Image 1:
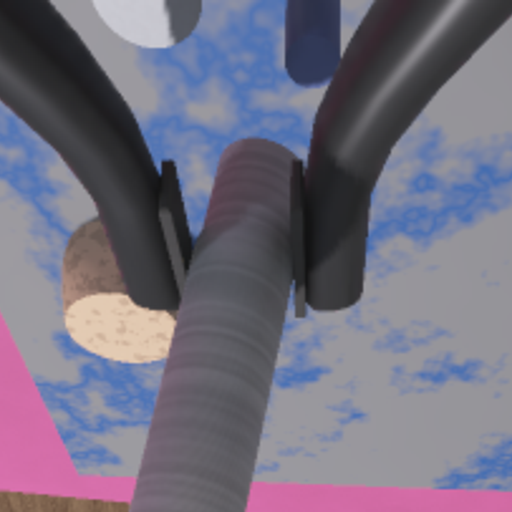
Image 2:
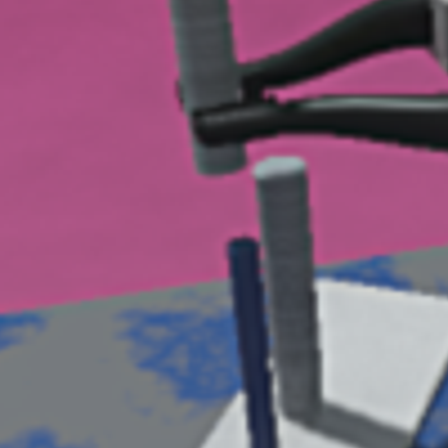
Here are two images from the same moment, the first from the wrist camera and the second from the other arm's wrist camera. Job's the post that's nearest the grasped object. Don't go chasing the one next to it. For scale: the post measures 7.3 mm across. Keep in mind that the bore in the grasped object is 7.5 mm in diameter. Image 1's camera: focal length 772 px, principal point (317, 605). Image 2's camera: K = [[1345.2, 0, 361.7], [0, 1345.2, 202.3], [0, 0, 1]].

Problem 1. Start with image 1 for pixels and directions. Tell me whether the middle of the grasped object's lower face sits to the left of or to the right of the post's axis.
Left
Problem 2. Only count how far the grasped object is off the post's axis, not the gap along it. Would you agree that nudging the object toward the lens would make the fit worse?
No
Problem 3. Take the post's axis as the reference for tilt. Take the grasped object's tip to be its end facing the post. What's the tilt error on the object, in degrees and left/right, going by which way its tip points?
9° right
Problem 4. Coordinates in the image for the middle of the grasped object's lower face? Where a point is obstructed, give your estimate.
(264, 175)
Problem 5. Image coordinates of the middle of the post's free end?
(312, 63)
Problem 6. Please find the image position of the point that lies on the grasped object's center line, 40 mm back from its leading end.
(200, 458)
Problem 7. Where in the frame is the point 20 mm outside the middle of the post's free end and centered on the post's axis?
(312, 188)
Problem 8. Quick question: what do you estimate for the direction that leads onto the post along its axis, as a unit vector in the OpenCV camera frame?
[0.00, -0.96, 0.27]
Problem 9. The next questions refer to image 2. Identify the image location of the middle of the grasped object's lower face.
(221, 167)
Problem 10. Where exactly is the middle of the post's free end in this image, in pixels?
(242, 244)
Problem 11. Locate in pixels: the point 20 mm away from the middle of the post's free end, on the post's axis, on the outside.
(233, 164)
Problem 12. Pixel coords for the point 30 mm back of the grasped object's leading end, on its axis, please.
(203, 32)
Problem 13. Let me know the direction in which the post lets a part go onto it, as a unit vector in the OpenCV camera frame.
[0.05, 0.87, 0.50]
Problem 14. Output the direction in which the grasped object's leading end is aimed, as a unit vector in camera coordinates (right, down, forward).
[0.09, 0.93, 0.35]
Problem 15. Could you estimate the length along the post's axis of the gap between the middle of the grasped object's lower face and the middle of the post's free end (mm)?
16.4 mm
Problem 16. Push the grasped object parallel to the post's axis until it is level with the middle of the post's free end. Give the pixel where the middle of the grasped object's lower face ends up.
(229, 232)
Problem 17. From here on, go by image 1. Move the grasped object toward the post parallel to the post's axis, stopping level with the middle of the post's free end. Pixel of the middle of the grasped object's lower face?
(266, 74)
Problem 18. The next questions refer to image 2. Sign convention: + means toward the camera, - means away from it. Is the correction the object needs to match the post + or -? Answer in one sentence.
The correction is +.
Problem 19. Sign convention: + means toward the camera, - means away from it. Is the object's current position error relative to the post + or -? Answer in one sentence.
The error is -.
